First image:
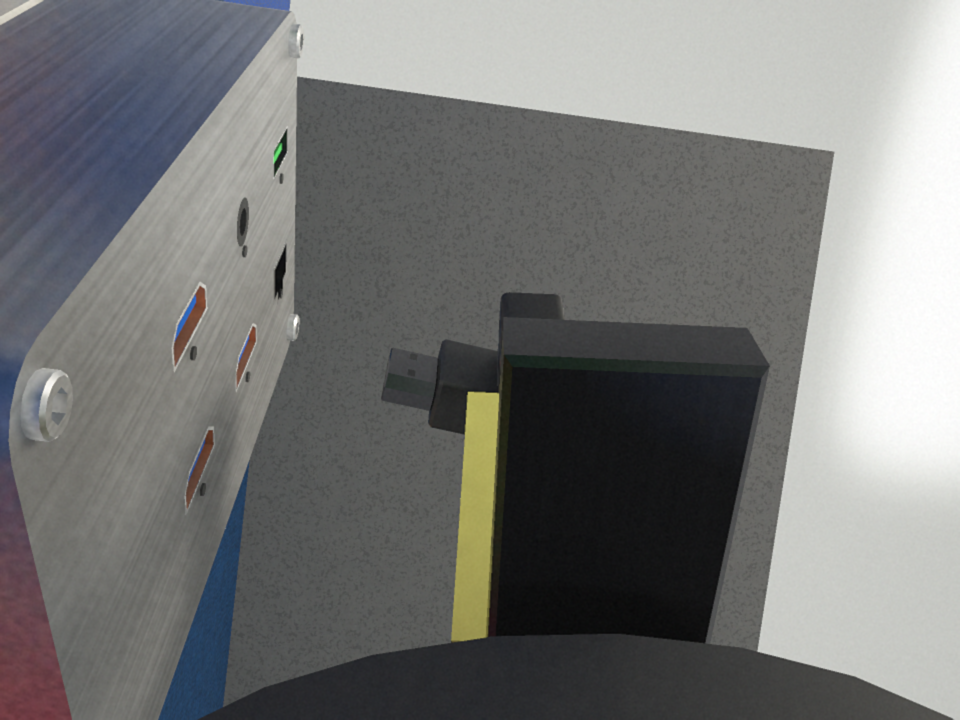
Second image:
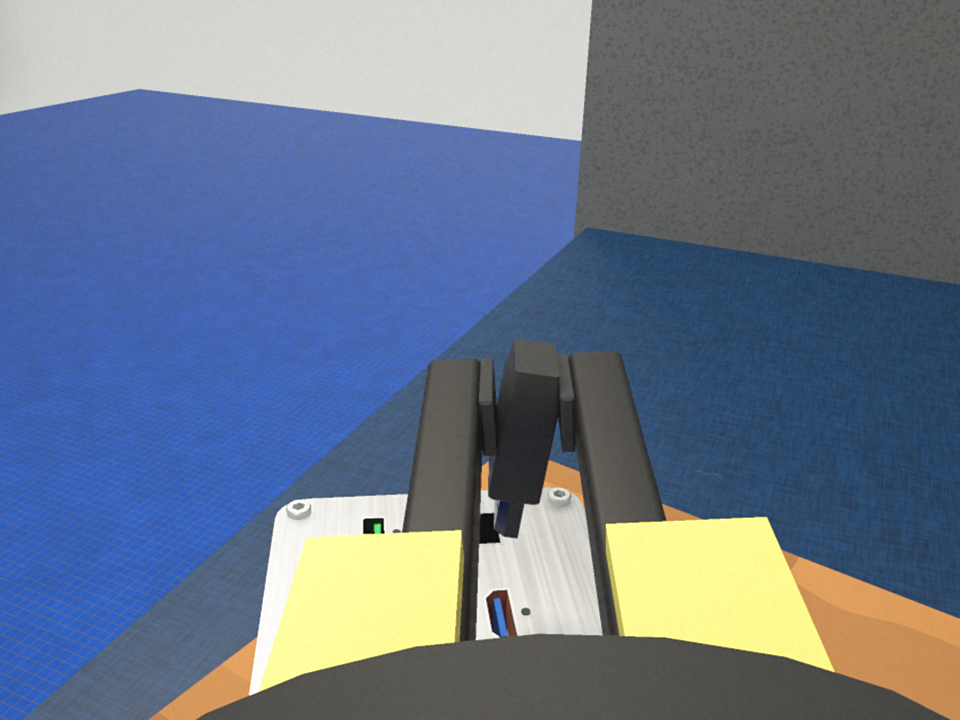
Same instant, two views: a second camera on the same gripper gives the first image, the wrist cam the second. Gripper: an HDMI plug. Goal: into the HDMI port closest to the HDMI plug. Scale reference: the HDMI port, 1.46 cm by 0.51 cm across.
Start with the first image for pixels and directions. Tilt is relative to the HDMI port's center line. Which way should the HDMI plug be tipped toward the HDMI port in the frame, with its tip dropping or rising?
dropping
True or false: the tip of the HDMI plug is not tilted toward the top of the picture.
False
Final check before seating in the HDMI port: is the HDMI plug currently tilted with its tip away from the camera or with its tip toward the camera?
It is tilted with its tip 3.7° toward the camera.
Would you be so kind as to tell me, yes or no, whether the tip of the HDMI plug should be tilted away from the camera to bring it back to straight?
Yes
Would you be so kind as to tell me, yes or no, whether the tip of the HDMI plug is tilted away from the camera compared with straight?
No
